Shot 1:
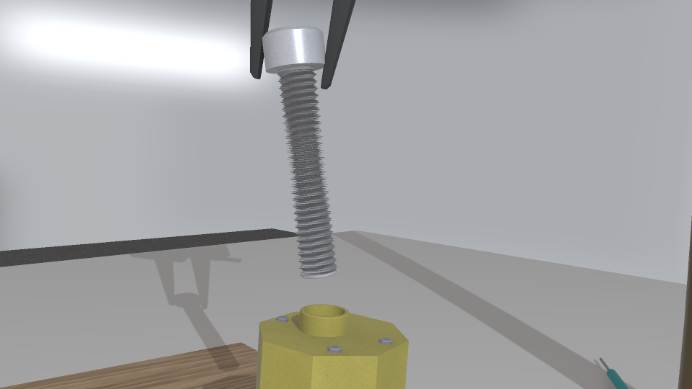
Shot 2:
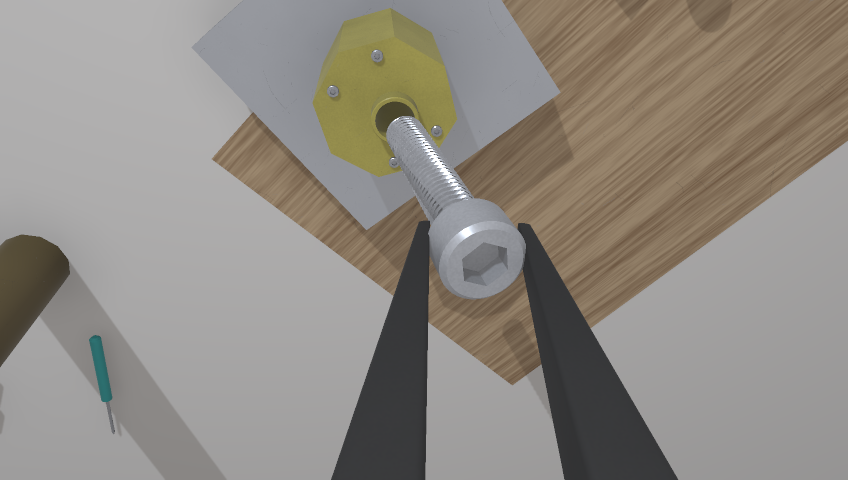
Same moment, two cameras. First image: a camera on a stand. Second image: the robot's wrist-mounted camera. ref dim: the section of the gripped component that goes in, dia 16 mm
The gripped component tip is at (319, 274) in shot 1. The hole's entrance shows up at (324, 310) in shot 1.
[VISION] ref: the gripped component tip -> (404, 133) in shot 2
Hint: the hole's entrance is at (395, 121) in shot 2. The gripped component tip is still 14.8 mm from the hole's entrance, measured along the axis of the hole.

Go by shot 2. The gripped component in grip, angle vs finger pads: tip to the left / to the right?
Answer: left

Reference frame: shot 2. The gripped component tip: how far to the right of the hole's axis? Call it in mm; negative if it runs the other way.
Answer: 3.3

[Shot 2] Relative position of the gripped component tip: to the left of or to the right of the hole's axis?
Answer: right
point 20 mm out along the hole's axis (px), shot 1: (327, 263)
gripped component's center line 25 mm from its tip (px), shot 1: (312, 215)
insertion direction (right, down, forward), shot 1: [-0.07, 1.00, 0.07]
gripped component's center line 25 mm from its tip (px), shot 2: (419, 157)
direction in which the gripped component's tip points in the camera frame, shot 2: [-0.24, -0.50, 0.83]
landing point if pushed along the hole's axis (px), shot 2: (403, 121)
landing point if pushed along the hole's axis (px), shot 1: (316, 309)
